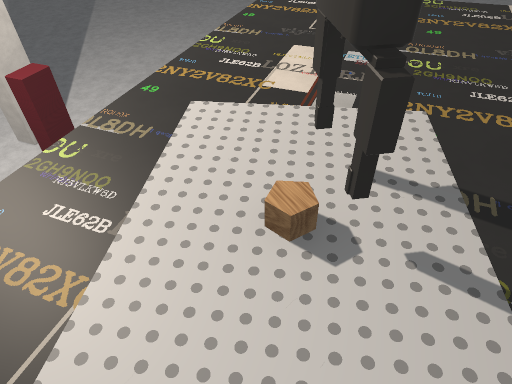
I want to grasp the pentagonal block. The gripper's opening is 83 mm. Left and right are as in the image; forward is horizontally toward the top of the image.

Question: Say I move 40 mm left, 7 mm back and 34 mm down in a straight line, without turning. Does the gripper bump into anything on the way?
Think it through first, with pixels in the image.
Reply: Path of the gripper's tip: [337, 155] to [288, 193]
Height above the table: 37 mm to 3 mm
After 25 mm, a finger hits the pentagonal block at [319, 203].
Answer: Yes
